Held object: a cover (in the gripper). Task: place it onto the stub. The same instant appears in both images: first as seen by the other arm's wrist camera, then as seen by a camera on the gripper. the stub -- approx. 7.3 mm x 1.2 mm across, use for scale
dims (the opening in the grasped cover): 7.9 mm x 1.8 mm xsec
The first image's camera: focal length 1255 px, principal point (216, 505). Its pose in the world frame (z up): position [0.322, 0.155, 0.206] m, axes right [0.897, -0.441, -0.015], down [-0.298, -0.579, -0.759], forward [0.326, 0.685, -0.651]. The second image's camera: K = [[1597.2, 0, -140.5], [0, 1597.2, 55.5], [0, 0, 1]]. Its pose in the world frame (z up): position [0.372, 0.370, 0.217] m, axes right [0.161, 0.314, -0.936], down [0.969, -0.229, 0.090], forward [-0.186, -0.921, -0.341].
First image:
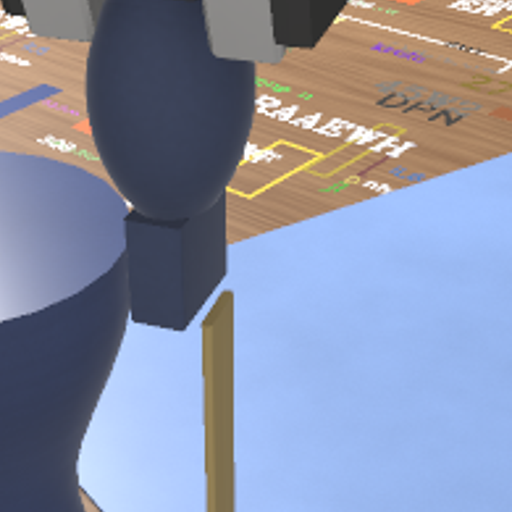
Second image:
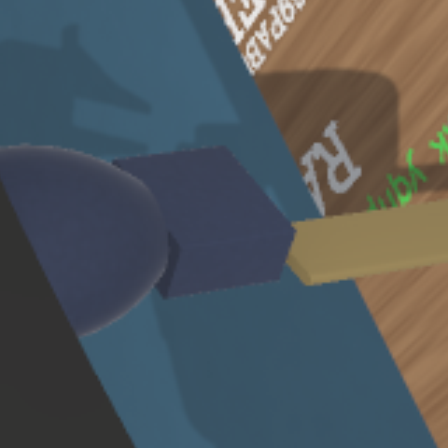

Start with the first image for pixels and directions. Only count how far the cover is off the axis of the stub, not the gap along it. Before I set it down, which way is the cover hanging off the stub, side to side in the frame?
Left
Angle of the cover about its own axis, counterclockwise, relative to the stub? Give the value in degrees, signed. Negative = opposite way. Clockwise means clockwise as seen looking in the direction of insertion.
-2.1
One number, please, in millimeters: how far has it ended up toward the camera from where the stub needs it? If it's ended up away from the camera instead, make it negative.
+1.7 mm
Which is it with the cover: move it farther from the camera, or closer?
Move it farther from the camera, 1.7 mm.
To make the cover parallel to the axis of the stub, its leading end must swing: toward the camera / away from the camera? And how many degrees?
0.0 degrees
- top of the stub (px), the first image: (217, 307)
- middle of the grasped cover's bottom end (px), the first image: (180, 298)
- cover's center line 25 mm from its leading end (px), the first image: (170, 46)
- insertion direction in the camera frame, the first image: [0.02, 0.76, 0.65]
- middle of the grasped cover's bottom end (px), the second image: (253, 211)
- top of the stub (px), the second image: (286, 255)
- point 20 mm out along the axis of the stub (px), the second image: (75, 288)
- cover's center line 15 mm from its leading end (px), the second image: (95, 233)
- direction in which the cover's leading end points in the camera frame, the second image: [0.94, -0.09, 0.34]
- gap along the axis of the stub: 2.3 mm
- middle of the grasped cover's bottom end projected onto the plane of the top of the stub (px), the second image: (275, 207)
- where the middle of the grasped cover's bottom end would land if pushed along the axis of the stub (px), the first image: (180, 318)
